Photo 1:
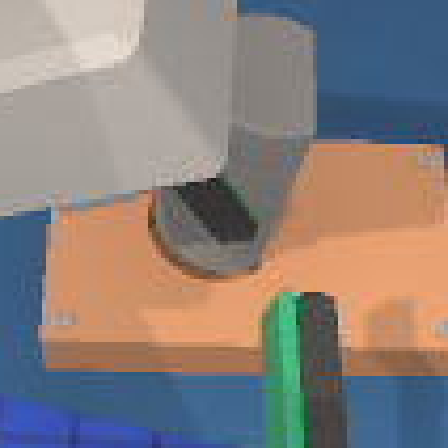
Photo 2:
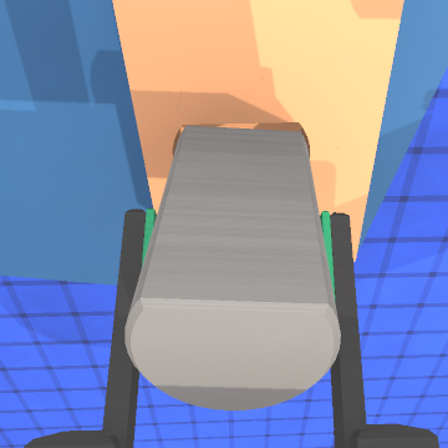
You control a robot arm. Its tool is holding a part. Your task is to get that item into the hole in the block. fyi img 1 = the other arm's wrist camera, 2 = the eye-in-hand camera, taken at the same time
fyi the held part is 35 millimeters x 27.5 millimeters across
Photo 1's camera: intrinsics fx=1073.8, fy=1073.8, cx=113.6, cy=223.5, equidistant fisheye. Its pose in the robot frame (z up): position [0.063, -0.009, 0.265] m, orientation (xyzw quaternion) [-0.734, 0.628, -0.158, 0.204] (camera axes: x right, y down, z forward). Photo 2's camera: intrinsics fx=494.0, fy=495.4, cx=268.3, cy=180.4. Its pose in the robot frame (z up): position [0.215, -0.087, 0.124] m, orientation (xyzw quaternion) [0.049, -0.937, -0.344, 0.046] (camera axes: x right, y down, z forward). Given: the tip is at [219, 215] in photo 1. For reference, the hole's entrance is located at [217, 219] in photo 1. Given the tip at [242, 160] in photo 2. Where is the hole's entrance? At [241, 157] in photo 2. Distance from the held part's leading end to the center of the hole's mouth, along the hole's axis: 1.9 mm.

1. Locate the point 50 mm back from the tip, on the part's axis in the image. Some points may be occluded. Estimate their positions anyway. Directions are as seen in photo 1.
[262, 99]
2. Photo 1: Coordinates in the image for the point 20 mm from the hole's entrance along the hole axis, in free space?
[221, 178]
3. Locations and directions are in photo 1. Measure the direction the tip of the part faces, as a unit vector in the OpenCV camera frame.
[-0.11, 0.52, 0.85]
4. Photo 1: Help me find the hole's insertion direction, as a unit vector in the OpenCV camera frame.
[0.03, 0.50, 0.87]
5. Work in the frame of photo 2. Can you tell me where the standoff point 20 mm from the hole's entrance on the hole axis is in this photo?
[242, 209]
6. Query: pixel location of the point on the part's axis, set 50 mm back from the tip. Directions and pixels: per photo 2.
[235, 301]
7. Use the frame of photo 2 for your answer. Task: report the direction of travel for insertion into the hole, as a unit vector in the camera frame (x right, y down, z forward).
[-0.05, -0.65, 0.76]
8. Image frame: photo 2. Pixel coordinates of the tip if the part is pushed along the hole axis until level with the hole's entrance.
[242, 156]
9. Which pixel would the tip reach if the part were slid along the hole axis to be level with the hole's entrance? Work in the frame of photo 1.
[219, 219]
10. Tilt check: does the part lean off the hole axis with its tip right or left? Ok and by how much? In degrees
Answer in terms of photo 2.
Right, 2°
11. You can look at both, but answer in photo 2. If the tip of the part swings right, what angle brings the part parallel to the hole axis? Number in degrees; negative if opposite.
-2
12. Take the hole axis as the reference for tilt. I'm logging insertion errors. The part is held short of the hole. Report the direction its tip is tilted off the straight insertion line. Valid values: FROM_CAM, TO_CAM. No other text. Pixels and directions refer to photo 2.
FROM_CAM
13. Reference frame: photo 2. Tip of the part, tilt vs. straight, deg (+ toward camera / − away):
-8°
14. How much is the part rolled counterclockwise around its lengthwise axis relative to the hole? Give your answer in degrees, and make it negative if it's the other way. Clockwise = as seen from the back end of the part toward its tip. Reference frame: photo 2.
-4
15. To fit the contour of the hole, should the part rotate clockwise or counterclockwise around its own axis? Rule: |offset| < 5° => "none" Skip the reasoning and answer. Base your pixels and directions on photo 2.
none
